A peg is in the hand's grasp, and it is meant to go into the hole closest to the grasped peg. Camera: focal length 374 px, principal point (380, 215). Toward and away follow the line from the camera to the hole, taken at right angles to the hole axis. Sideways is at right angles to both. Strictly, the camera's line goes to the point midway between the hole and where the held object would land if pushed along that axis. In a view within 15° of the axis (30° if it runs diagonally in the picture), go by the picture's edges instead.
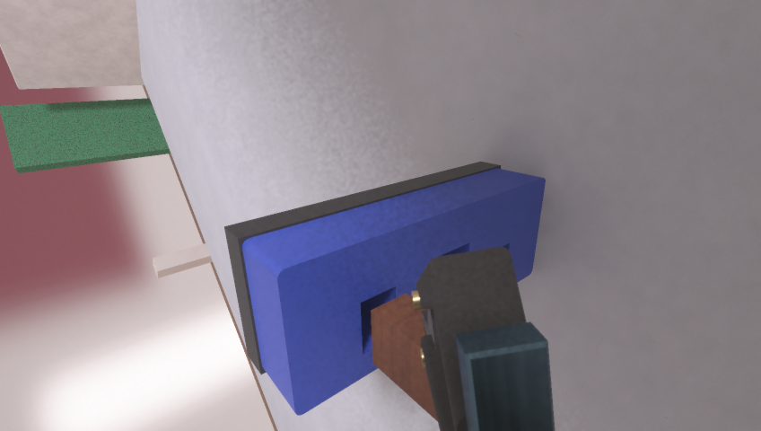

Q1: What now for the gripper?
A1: It's lined up and straight, so push it straight in.
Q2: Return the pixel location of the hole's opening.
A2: (379, 320)
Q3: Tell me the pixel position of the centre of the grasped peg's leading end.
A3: (387, 326)
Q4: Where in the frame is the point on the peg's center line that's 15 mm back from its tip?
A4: (415, 348)
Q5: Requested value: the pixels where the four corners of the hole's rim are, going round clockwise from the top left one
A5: (360, 302), (395, 286), (395, 336), (362, 355)
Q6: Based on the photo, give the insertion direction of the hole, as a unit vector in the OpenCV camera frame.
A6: [-0.63, -0.27, 0.73]
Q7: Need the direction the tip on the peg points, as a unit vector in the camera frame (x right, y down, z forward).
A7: [-0.63, -0.27, 0.73]
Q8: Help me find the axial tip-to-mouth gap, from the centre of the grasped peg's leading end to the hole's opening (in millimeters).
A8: 5 mm
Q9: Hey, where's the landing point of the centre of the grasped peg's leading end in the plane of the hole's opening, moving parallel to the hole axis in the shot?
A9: (379, 320)
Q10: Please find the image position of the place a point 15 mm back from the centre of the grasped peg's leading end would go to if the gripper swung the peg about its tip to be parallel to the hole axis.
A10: (415, 348)
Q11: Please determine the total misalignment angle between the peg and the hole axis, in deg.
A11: 0°
